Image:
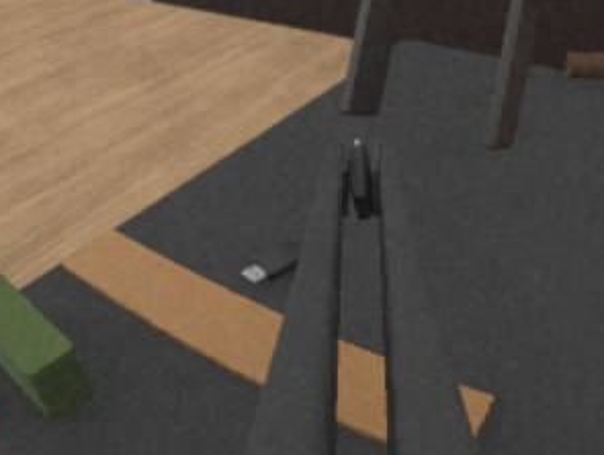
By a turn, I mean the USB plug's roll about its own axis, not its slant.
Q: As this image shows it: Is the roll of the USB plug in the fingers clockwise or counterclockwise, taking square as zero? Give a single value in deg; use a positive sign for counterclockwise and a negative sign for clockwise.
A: 12
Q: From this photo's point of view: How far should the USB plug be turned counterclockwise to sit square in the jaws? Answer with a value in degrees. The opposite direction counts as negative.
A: -12
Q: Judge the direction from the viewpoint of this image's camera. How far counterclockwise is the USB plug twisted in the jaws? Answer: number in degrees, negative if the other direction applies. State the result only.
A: 12
